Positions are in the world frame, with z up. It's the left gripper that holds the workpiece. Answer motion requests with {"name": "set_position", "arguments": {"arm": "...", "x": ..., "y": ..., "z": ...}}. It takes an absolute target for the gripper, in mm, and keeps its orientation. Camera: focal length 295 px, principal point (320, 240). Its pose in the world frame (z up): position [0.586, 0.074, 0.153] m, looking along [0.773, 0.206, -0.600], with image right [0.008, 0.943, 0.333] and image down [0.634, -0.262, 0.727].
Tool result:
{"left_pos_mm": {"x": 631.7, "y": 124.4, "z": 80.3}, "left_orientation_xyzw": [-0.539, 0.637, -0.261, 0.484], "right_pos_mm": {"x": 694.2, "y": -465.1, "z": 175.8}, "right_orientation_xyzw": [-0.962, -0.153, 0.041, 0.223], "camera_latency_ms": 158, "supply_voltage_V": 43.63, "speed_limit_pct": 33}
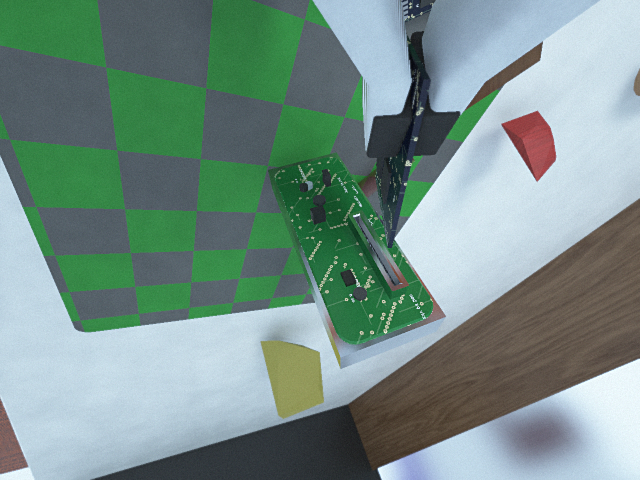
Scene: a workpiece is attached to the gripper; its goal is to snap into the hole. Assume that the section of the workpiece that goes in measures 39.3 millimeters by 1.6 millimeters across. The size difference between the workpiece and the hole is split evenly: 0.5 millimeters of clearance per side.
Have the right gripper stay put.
{"name": "set_position", "arguments": {"arm": "right", "x": 694.2, "y": -465.1, "z": 175.8}}
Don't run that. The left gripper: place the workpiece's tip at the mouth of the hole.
{"name": "set_position", "arguments": {"arm": "left", "x": 649.8, "y": 121.9, "z": 84.4}}
